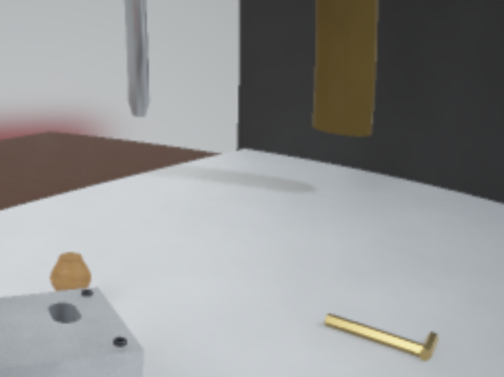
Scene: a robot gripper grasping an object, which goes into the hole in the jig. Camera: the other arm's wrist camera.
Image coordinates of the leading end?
(139, 116)

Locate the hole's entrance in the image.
(64, 312)

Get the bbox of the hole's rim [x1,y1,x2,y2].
[47, 302, 81, 323]

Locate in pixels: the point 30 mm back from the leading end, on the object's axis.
(135, 7)

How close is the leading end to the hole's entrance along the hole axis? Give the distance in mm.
63 mm

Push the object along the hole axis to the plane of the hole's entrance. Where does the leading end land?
(134, 324)

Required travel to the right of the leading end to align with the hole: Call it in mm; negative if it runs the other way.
-22

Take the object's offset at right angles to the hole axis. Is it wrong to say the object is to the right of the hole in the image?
No

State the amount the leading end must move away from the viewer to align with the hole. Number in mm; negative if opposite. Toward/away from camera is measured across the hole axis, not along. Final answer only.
8
